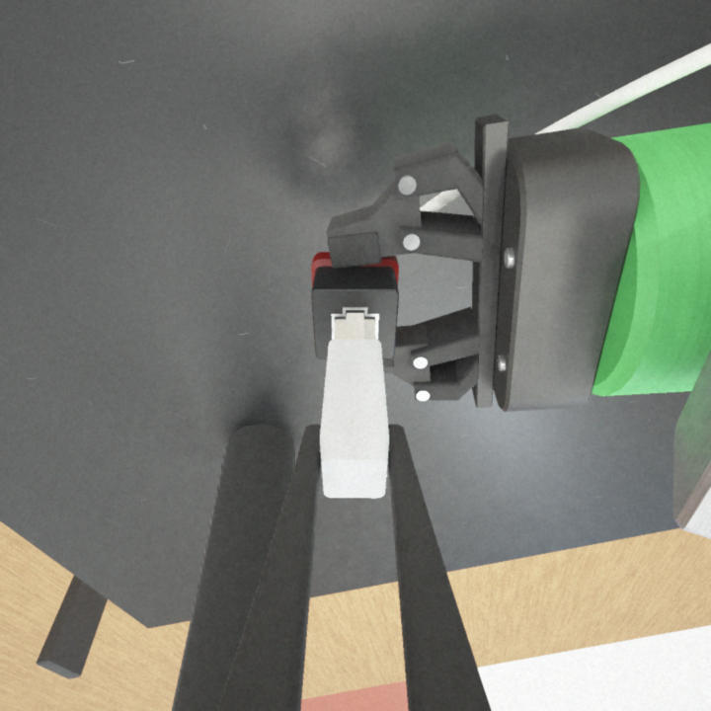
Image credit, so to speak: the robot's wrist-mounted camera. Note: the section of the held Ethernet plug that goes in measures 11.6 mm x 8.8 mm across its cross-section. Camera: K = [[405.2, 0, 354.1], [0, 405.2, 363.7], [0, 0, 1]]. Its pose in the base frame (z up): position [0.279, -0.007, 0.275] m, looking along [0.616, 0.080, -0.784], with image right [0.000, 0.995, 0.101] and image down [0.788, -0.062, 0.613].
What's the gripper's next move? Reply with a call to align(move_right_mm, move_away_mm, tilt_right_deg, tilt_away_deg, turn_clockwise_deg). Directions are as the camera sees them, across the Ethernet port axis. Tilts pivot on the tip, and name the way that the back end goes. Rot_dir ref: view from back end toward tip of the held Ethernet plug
align(0.0, 0.2, 0, 0, 0)
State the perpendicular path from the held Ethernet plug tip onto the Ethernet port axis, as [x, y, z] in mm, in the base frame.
[0.2, 0.0, 0.0]
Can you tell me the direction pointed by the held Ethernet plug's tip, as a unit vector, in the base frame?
[0.01, 0.10, -0.99]
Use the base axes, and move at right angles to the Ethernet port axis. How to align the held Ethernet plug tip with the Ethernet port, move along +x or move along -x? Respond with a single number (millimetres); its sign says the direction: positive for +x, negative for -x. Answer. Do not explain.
0.2
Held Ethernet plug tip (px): (355, 328)
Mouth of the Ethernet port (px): (355, 326)
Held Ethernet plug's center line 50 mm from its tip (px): (354, 462)
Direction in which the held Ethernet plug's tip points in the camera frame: [0.00, -0.61, 0.80]
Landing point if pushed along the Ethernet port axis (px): (355, 326)
